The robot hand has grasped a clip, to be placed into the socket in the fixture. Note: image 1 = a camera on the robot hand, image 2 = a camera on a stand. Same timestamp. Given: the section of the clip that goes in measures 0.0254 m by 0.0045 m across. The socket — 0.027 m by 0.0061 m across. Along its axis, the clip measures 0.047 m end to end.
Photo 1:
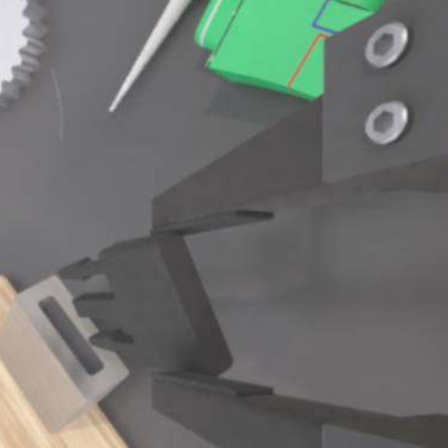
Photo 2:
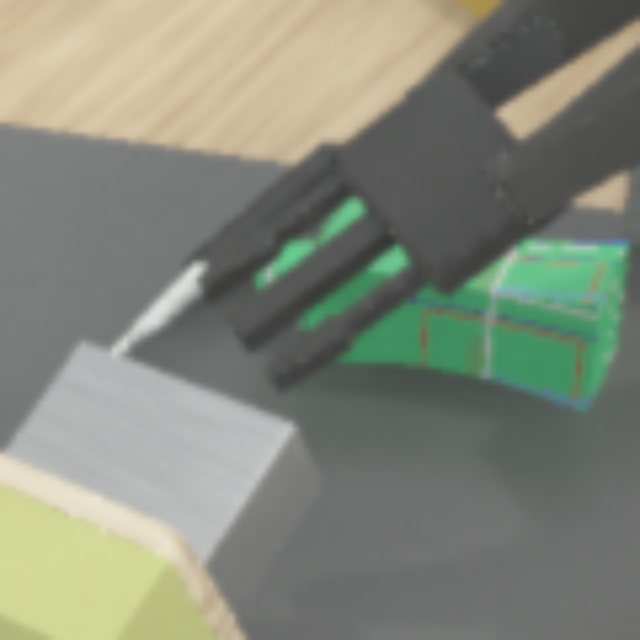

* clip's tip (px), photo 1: (80, 305)
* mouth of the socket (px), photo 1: (70, 334)
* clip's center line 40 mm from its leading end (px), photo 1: (172, 305)
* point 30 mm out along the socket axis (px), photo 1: (104, 285)
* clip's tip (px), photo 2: (236, 335)
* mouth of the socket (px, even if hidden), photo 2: (200, 412)
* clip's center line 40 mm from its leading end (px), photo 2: (467, 165)
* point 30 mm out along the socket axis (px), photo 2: (311, 247)
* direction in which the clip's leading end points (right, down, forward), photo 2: [-0.80, 0.59, 0.11]
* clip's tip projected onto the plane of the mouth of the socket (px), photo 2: (186, 409)
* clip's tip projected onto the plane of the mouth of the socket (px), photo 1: (67, 325)

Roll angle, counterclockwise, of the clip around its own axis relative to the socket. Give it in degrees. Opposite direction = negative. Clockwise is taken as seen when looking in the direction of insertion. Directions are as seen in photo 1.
-1

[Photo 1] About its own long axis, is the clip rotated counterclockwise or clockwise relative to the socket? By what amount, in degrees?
clockwise, 1 degree

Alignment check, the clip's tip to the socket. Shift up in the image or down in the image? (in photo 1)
down

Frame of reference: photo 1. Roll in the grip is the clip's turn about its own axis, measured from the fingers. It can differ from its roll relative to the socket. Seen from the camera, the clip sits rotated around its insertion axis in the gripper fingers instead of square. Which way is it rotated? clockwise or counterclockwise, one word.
counterclockwise

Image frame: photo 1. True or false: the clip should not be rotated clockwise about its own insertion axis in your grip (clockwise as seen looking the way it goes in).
False

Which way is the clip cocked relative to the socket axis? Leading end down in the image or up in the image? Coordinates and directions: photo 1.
up

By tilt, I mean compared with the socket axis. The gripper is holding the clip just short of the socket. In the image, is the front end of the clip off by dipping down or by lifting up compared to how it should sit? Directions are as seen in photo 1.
up

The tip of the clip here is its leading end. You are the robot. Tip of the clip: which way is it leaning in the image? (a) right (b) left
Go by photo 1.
b

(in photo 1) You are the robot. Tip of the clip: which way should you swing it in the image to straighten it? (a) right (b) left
a

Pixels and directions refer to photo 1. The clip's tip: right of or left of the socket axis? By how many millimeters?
left, 1 mm

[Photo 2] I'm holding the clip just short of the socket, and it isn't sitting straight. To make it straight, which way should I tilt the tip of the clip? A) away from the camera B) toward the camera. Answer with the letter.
B

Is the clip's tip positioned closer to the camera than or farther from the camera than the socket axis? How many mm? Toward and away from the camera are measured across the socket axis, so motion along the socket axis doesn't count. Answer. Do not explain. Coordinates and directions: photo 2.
farther, 2 mm

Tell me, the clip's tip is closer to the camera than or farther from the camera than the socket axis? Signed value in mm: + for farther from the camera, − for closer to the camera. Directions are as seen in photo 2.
2
